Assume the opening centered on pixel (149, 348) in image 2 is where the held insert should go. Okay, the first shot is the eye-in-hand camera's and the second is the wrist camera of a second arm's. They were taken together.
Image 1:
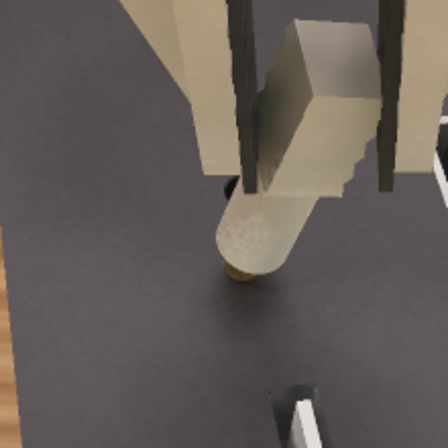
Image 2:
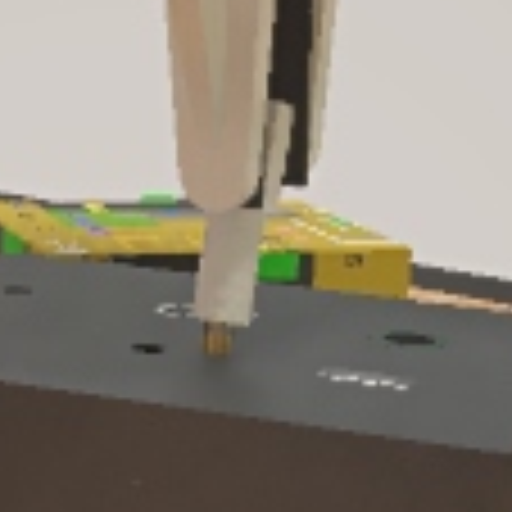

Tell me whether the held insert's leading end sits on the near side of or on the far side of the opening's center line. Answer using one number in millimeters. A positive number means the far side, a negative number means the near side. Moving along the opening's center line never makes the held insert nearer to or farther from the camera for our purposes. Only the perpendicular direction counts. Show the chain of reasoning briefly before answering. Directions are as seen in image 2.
Image 2: tip at (214, 355), opening at (149, 348)
Image 1: tip at (240, 265), opening at (245, 190)
Let g be the gap along the axis, d the offset away from image 2's camera, and s the offset to the right in image 2
s ≈ 8.7 mm
In image 2 it looks -0.4 mm out along the axis: 0.97 g + 0.23 d = -0.4
In image 1 it looks 0.4 mm across the axis (right is positive): 0.83 d + 0.56 s = 0.4
Solving: g = 0.9 mm, d = -5.4 mm
Answer: -5.4

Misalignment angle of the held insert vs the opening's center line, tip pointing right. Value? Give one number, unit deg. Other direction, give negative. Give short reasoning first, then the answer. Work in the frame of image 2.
Tip at (214, 355)
10 mm back along its center line: (226, 278)
If it were straight, that would be at (219, 279)
The difference has a component of 7.1 px right
At about 7.73 px/mm, that's 7.1 / 7.73 = 0.9 mm
Its top leans asin(0.9 / 10) = 5° that way, so its tip points left
Answer: -5

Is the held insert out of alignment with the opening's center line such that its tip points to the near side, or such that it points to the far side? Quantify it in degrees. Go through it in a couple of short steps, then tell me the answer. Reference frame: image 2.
If it were straight, the held insert would be seen about 76° from end-on
It's seen about 87° from end-on
Its top leans 87 - 76 = 11° to the far side, so its tip points to the near side
Answer: Near side, 11°
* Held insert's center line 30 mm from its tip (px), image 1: (330, 81)
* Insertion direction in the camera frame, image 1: [-0.10, 0.63, 0.77]
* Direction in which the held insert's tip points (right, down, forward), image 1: [-0.29, 0.61, 0.74]
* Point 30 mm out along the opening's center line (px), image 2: (161, 121)
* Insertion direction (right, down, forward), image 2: [-0.05, 0.95, 0.30]
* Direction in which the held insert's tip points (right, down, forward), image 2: [-0.15, 0.98, 0.14]
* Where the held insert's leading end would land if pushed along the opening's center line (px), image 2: (214, 361)
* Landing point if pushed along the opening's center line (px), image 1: (240, 270)

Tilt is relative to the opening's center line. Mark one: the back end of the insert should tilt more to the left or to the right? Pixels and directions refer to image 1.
left
